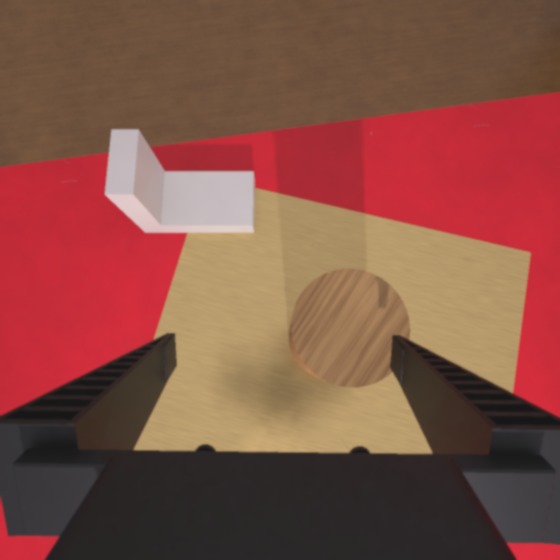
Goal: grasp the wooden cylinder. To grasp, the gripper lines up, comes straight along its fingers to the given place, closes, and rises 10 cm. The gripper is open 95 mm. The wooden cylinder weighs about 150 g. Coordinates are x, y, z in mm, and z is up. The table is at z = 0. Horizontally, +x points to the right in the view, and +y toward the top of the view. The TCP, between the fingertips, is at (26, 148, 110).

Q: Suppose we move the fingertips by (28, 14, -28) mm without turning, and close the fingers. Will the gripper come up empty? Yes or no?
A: No

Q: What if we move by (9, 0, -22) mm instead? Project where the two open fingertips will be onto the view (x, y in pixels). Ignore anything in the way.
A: (206, 350) and (396, 352)

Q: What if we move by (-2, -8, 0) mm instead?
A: (170, 367) and (387, 369)

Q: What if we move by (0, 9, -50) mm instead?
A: (200, 335) and (366, 337)

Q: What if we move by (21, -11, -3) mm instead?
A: (223, 374) and (437, 376)
